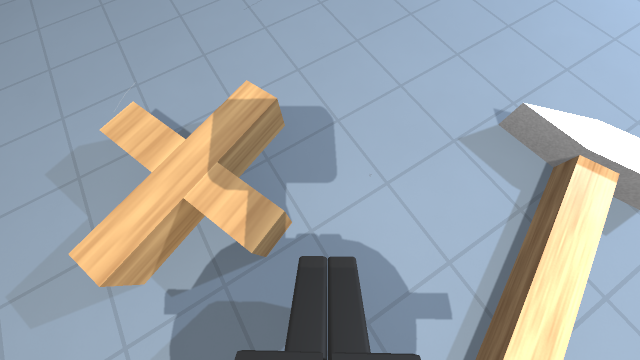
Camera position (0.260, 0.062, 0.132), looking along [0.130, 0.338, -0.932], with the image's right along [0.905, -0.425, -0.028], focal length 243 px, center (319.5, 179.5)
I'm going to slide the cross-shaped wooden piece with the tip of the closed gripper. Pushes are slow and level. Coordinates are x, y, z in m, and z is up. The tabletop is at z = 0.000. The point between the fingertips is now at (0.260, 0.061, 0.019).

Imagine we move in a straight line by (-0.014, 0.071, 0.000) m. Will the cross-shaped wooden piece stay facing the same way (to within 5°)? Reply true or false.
false

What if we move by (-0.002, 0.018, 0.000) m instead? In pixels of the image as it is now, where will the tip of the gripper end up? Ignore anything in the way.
(305, 239)

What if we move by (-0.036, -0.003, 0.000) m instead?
(250, 323)

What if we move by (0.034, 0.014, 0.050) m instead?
(418, 171)

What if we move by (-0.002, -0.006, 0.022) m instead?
(328, 294)

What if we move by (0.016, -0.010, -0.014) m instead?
(366, 279)
